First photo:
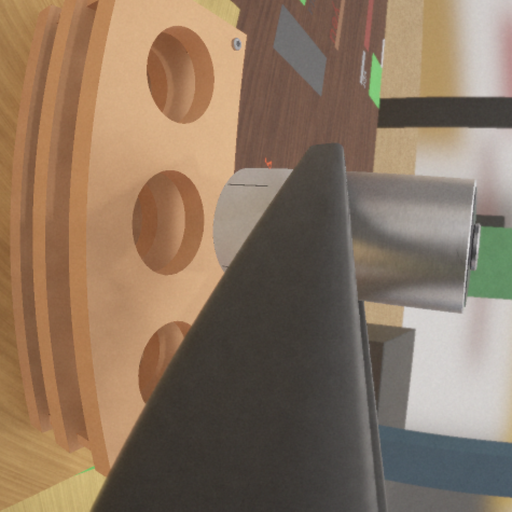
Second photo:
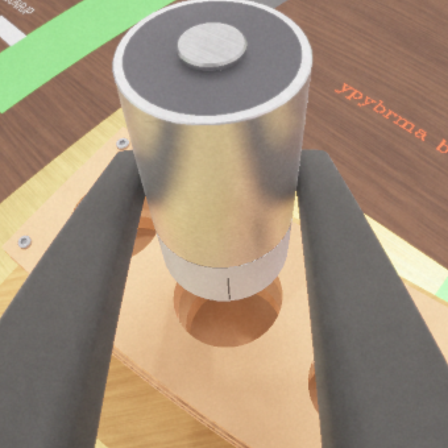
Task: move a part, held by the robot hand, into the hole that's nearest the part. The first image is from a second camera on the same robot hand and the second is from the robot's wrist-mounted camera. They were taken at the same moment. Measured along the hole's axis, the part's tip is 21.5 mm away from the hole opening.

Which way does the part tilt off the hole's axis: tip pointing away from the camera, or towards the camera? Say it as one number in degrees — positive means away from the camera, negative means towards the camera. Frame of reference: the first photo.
-2
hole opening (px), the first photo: (171, 222)
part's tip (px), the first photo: (245, 224)
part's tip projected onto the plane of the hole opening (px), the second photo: (233, 286)
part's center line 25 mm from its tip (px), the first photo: (349, 234)
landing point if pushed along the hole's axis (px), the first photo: (178, 221)
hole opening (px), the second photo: (227, 295)
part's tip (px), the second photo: (225, 243)
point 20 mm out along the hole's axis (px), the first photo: (233, 225)
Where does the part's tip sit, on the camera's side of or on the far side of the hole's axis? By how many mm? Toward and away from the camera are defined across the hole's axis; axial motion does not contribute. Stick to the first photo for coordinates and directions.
2.6 mm to the far side
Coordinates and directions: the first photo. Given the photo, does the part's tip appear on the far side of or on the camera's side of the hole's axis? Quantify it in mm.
2.6 mm to the far side
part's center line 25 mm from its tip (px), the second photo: (219, 168)
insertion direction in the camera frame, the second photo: [0.05, 0.58, 0.81]
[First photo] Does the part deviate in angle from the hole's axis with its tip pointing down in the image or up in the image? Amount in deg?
2° up
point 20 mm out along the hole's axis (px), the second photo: (219, 256)
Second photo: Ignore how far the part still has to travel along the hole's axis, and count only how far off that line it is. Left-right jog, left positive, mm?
1.8 mm
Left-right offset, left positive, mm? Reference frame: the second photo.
-1.8 mm
